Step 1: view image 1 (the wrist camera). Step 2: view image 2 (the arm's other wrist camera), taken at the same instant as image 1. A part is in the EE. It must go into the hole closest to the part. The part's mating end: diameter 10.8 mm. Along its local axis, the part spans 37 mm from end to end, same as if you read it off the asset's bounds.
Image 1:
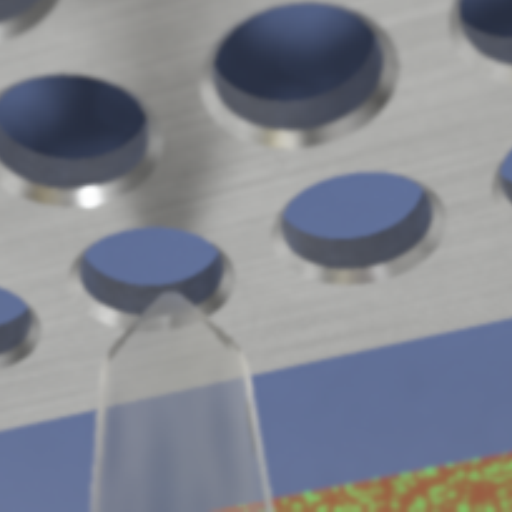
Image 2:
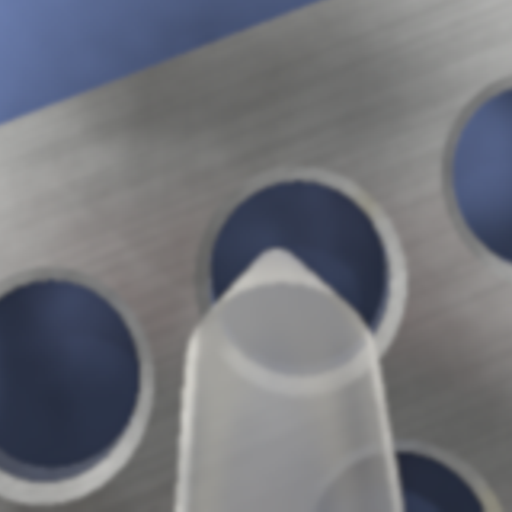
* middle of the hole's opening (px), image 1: (151, 282)
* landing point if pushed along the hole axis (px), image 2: (276, 264)
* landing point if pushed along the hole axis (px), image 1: (170, 288)
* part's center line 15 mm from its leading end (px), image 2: (285, 437)
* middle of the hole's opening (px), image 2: (300, 278)
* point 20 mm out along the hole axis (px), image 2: (315, 344)
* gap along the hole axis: 1.8 mm
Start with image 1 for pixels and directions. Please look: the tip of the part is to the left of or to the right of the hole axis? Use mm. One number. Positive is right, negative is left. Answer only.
+1.5
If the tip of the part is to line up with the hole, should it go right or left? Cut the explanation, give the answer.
left
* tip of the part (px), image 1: (171, 307)
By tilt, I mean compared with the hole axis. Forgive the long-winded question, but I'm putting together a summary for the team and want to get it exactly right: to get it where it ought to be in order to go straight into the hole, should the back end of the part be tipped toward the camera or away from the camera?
Away
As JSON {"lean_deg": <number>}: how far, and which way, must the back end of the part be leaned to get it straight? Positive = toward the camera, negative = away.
{"lean_deg": -24.2}
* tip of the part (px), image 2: (276, 269)
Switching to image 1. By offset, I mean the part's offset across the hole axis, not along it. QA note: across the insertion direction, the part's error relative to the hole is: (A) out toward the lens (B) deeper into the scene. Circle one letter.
B
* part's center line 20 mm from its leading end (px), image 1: (180, 494)
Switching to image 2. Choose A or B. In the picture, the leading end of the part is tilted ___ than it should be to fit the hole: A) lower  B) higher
B
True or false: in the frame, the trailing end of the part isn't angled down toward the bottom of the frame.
False
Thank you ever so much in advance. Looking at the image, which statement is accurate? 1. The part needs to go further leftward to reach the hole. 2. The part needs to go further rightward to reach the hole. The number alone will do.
2
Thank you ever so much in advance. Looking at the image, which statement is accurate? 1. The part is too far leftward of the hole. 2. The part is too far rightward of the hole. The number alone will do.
1
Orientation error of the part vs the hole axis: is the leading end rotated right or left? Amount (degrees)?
left, 0.5°
